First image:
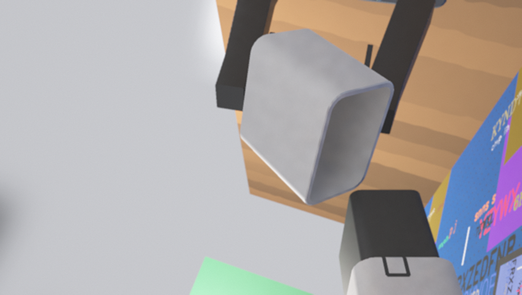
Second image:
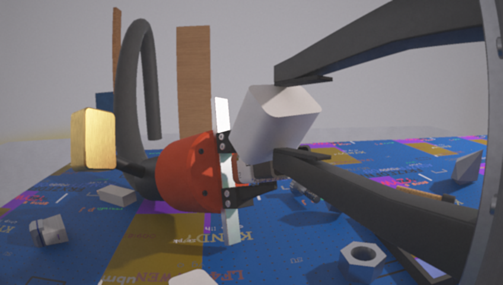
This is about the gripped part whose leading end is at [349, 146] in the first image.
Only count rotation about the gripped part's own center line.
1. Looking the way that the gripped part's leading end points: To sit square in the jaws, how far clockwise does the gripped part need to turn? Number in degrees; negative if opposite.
9
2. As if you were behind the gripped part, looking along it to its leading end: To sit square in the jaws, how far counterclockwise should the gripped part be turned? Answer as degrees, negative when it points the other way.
-9
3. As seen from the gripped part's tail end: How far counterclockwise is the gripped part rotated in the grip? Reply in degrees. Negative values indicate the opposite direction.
9
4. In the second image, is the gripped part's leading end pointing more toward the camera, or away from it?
away
